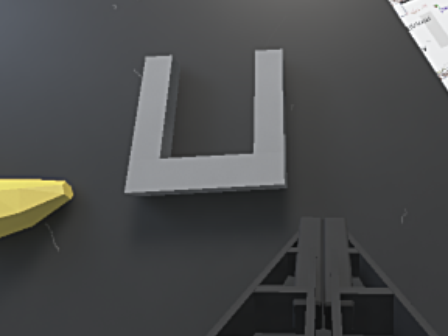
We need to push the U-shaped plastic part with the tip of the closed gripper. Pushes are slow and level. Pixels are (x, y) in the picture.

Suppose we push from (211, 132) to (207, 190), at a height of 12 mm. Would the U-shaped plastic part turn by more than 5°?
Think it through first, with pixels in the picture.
In the picture, it goes mostly down.
The center of mass is at (212, 132).
The push's line passes through the center of mass.
Pushing down, through the center of mass, slides it with almost no turn.
Answer: No.
